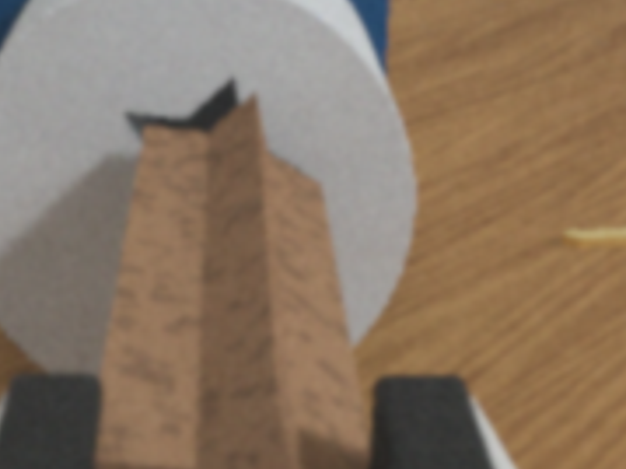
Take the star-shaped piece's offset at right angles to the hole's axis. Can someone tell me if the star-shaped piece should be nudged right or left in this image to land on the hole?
It should be nudged left.

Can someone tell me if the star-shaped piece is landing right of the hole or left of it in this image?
It's landing right of it.

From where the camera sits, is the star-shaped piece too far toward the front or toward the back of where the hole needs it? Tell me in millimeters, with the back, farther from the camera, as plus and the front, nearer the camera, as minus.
+1 mm

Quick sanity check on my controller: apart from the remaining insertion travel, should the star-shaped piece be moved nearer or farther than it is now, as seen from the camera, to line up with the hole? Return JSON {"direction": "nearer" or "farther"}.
{"direction": "nearer"}
